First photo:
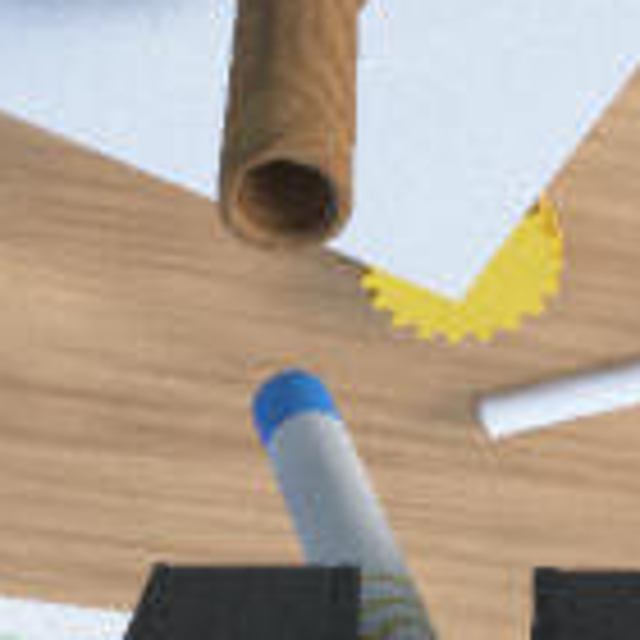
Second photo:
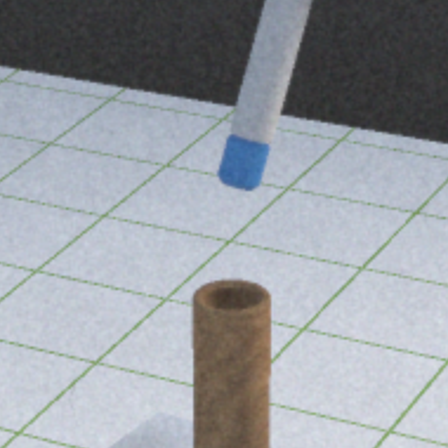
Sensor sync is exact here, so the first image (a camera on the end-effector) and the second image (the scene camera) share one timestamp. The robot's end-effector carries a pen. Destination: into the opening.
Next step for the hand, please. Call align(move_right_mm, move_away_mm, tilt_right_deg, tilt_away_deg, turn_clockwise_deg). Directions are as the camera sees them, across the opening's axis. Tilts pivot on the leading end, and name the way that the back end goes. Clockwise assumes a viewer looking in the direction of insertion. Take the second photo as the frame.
align(-0.8, 4.7, -15, -14, 0)
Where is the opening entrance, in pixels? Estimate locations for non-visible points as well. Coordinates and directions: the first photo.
[284, 203]
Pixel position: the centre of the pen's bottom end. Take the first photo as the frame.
[289, 400]
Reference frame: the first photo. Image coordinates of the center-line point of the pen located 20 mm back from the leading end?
[336, 517]
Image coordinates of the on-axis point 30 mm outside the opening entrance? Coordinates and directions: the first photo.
[270, 421]
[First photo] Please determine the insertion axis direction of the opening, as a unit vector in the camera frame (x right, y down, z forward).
[-0.01, -0.72, 0.69]
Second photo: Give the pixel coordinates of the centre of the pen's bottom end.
[236, 185]
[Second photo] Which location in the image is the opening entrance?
[231, 295]
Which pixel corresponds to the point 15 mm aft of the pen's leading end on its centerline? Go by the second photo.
[261, 99]
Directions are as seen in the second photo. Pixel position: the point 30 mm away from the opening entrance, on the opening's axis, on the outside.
[232, 135]
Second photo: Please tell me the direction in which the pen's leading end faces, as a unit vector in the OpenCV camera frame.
[-0.24, 0.94, 0.22]
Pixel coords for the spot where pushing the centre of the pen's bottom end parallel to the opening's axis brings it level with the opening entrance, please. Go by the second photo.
[236, 307]
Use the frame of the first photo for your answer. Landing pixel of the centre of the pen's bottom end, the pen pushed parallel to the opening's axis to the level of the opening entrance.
[298, 239]
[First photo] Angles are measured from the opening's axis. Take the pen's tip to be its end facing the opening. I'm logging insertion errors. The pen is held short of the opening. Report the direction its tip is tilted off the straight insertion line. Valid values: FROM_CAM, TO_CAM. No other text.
FROM_CAM
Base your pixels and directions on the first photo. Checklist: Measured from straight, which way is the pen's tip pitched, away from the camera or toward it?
The tip is pitched 16° away from the camera.
